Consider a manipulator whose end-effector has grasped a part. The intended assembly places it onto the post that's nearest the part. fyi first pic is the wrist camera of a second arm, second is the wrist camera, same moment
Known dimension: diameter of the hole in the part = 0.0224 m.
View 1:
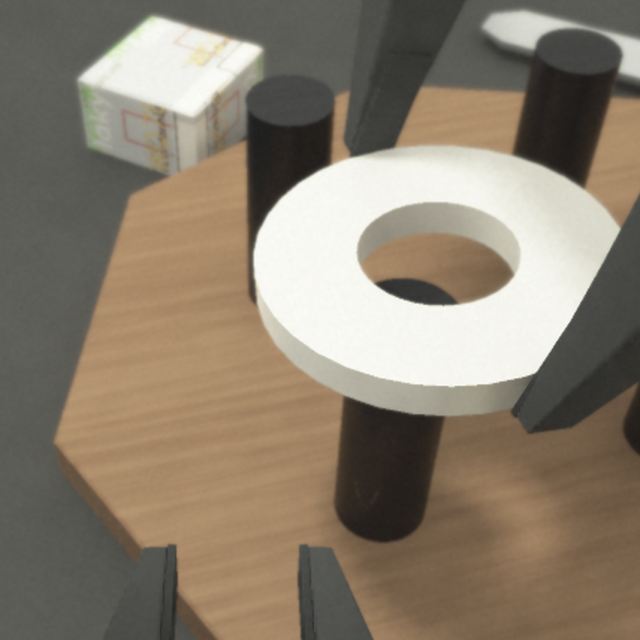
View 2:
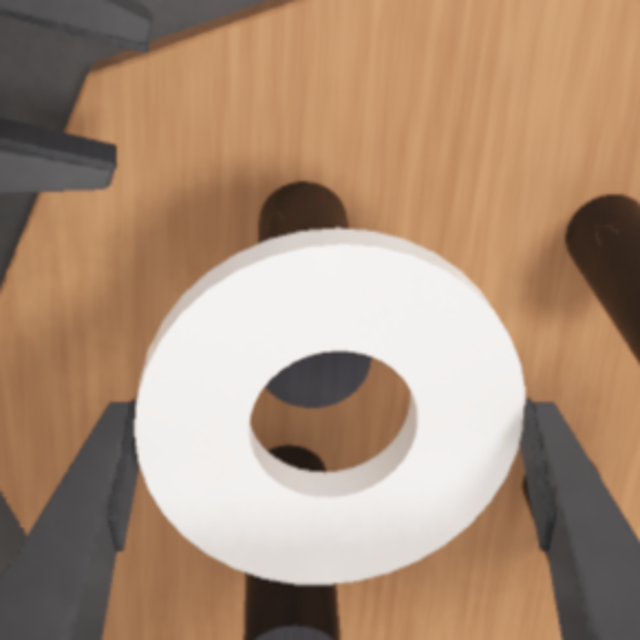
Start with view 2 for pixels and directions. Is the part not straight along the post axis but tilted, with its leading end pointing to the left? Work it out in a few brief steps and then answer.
Leading end at (329, 403)
10 mm back along its center line: (338, 444)
If it were straight, that would be at (333, 447)
The difference has a component of 4.8 px to the right
At about 7.92 px/mm, that's 4.8 / 7.92 = 0.6 mm
Its rear end leans asin(0.6 / 10) = 3° that way, so its leading end points to the left
Answer: Yes
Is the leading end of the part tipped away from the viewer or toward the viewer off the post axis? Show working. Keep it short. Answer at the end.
If it were straight, the part would be seen about 34° from end-on
It's seen about 32° from end-on
Its rear end leans 34 - 32 = 2° toward the viewer, so its leading end points away from the viewer
Answer: Away
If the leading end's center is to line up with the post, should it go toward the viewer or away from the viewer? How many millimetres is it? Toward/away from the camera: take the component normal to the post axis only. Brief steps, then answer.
View 2: leading end at (329, 403), post at (313, 359)
View 1: leading end at (435, 282), post at (406, 316)
Let g be the gap along the axis, d the offset away from view 2's camera, and s the offset to the right in view 2
s ≈ 1.6 mm
In view 2 it looks 6.1 mm out along the axis: 0.52 g + 0.85 d - 0.01 s = 6.1
In view 1 it looks 3.3 mm across the axis (right is positive): 0.82 d - 0.57 s = 3.3
Solving: g = 3.4 mm, d = 5.1 mm
Answer: Toward, 5.1 mm
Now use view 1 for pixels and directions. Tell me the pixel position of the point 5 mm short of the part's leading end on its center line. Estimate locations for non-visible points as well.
(437, 255)
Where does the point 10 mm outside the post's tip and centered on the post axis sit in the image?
(414, 264)
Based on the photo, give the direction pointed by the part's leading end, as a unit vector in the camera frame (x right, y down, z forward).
[0.08, 0.70, 0.71]
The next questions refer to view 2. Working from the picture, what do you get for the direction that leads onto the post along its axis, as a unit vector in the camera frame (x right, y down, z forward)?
[-0.06, -0.40, 0.92]
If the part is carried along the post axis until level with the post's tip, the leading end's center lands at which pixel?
(328, 389)
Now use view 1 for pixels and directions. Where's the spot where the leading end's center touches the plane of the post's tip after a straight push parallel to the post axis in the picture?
(432, 298)
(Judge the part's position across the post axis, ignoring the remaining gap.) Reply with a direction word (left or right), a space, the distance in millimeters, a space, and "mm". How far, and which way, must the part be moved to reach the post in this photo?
left 3.2 mm
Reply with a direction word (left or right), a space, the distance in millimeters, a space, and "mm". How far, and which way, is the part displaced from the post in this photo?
right 3.2 mm
